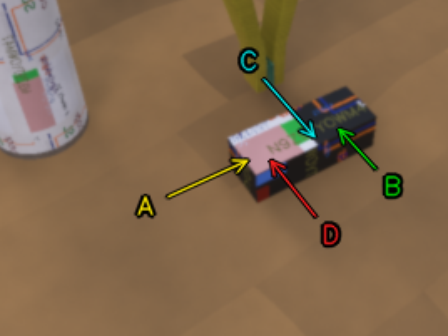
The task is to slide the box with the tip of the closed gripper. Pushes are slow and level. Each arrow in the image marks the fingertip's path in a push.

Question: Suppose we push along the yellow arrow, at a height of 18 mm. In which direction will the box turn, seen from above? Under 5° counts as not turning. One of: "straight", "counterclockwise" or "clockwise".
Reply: straight
